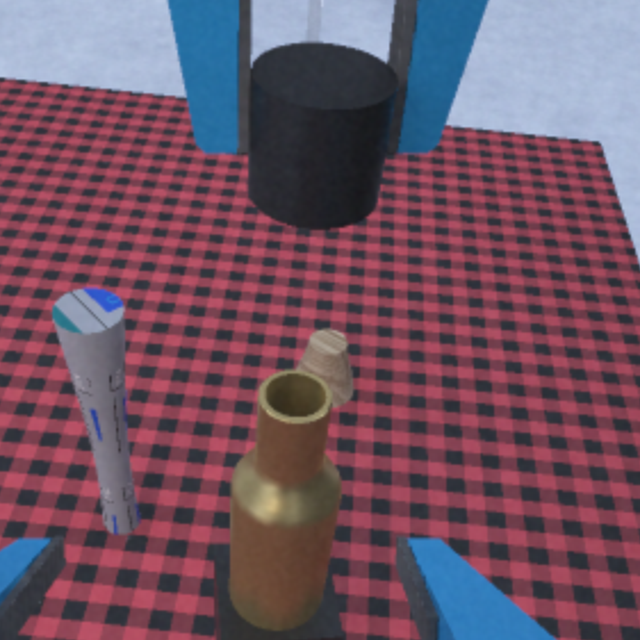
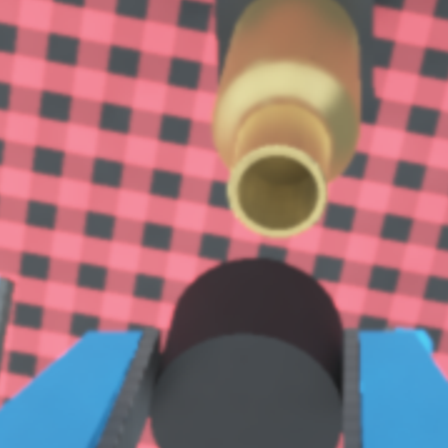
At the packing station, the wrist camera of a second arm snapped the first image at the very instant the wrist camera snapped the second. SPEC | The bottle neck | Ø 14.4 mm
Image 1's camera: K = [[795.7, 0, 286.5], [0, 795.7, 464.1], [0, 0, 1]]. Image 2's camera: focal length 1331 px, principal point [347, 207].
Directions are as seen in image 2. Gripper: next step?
It's lined up and straight, so guide it straight on.
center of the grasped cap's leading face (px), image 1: [312, 193]
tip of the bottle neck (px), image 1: [295, 394]
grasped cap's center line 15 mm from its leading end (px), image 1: [322, 93]
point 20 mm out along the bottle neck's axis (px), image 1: [303, 312]
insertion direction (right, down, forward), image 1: [-0.06, 0.64, 0.76]
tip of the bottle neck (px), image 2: [277, 193]
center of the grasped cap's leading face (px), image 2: [256, 334]
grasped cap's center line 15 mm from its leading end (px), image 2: [248, 405]
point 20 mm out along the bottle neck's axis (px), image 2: [270, 253]
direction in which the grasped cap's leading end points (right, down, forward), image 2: [0.00, -0.40, 0.92]
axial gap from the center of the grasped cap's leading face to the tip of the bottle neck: 42.3 mm
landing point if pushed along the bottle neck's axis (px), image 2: [275, 189]
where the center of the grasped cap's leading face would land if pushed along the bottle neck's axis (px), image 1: [293, 392]

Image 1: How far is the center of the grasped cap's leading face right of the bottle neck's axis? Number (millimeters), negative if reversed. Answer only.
-0.5
